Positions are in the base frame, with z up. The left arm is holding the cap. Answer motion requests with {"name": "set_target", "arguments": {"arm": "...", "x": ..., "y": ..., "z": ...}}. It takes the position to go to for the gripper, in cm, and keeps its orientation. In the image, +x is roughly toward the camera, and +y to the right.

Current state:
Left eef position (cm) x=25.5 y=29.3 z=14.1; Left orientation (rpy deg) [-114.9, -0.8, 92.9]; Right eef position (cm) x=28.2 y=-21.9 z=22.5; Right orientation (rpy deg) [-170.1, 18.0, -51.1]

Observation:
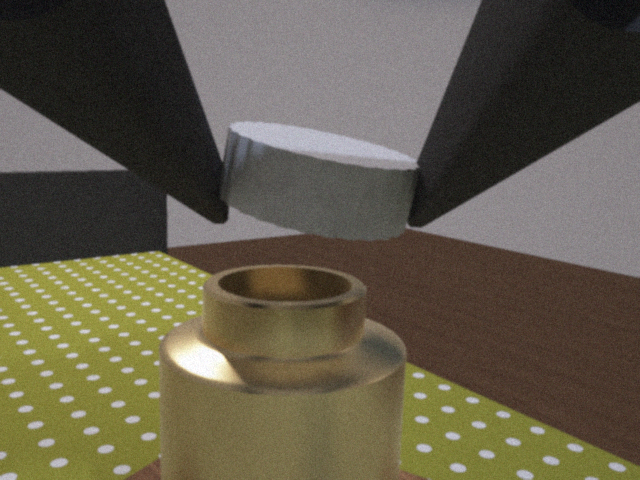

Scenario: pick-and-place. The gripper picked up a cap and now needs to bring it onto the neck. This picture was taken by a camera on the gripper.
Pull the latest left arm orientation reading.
[-114.9, -0.8, 92.9]
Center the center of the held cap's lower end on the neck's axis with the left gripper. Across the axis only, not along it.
{"name": "set_target", "arguments": {"arm": "left", "x": 25.2, "y": 28.5, "z": 14.1}}
